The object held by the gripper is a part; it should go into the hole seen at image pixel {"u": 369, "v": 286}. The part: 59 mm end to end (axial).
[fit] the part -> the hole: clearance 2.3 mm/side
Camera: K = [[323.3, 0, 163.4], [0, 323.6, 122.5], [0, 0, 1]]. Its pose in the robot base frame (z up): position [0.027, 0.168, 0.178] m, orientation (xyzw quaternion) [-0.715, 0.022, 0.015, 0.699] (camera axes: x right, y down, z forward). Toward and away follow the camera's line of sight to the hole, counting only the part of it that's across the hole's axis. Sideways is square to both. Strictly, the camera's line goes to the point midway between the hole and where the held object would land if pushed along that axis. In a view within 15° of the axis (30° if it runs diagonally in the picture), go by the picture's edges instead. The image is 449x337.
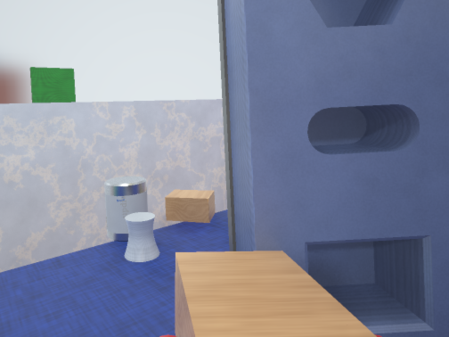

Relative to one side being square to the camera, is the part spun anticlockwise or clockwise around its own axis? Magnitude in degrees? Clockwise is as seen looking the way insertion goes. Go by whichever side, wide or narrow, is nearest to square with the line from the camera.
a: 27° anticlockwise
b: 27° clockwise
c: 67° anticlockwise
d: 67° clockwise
b

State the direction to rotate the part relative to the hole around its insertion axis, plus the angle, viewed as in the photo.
counterclockwise, 3°

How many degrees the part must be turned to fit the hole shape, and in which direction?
3° counterclockwise

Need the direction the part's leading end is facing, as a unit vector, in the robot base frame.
[-0.05, 1.00, -0.03]

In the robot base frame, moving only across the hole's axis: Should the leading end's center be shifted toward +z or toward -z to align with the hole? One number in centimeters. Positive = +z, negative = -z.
-0.3

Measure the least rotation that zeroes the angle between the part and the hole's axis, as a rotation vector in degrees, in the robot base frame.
[2, 0, -3]

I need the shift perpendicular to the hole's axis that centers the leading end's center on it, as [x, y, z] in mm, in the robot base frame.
[59.1, 0.0, -2.9]
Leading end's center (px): [229, 289]
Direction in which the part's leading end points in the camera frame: [-0.06, 0.01, 1.00]
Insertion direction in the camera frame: [-0.01, -0.02, 1.00]
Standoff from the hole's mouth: 0.2 cm
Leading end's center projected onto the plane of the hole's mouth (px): [228, 287]
